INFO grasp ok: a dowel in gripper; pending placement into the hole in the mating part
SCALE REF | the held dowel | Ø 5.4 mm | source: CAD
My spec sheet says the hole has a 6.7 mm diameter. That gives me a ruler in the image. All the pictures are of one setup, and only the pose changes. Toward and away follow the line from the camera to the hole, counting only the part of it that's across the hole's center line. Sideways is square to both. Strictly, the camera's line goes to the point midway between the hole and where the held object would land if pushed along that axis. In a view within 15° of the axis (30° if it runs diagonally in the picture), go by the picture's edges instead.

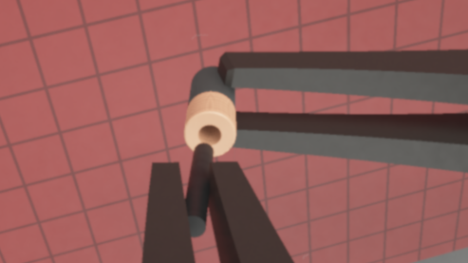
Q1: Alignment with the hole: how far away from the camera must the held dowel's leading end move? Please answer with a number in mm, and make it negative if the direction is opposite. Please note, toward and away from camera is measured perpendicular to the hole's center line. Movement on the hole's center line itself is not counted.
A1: 1

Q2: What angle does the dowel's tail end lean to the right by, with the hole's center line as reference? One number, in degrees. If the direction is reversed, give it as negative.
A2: -1
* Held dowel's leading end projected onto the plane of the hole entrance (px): [205, 132]

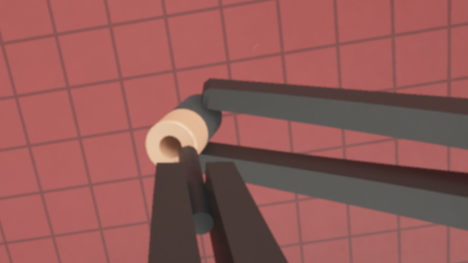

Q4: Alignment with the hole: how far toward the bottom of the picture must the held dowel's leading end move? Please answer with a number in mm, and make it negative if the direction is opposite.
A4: -1

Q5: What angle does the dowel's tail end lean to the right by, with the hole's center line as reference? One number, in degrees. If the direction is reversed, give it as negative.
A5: 19
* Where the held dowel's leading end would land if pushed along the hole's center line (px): [190, 151]

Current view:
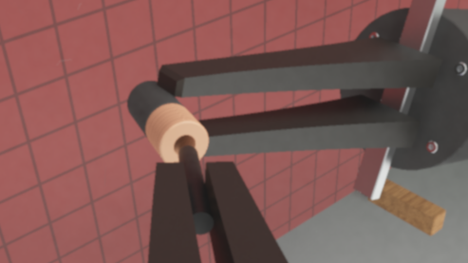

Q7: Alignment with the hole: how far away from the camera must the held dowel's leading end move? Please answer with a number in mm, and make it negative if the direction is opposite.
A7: 2

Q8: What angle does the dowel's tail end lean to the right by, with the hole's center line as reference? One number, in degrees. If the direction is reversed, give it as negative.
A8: -11
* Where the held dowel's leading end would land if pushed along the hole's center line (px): [178, 142]
